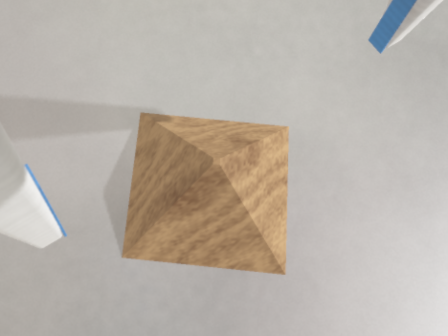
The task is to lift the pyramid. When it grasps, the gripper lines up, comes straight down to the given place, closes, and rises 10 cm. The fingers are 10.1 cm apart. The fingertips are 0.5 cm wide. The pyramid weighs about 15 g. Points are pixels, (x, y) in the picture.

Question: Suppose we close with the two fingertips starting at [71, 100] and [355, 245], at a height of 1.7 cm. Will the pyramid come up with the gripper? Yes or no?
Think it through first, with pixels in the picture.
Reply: Way in: clear.
The fingers overlap it by 0.8 cm from their tips.
They meet a corner or a slope.
That's too steep for friction to hold.
Answer: No
